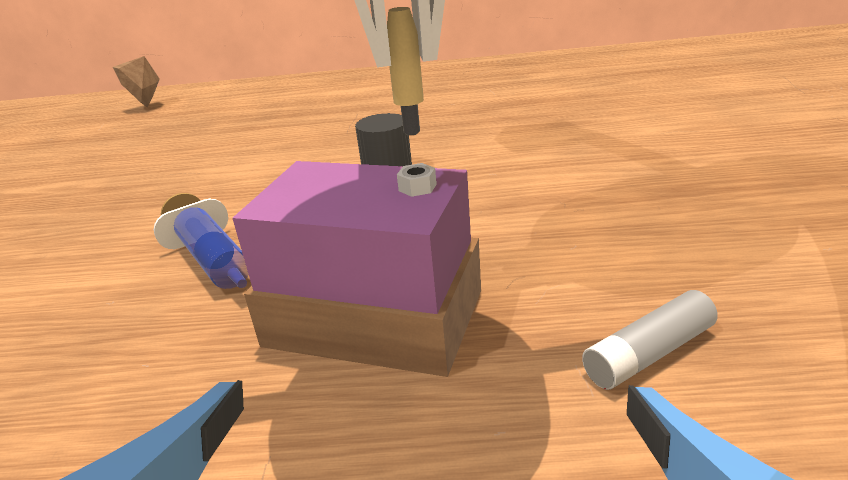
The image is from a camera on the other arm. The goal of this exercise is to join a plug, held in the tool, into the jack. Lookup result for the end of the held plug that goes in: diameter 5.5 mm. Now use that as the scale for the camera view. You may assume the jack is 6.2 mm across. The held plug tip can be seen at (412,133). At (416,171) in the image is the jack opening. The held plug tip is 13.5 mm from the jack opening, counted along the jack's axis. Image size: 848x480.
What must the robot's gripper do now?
It's lined up and straight, so slide it straight in.
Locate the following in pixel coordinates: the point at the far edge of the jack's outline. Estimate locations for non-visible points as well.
(415,167)
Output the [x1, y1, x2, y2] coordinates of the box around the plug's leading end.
[406, 131, 417, 135]
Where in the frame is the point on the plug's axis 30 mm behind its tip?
(402,39)
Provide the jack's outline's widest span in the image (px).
18 px
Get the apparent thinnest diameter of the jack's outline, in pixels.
8 px
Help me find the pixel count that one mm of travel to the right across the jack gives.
3.0
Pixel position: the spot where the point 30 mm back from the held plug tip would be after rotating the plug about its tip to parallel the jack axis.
(402,39)
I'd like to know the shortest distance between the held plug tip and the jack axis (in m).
0.000 m
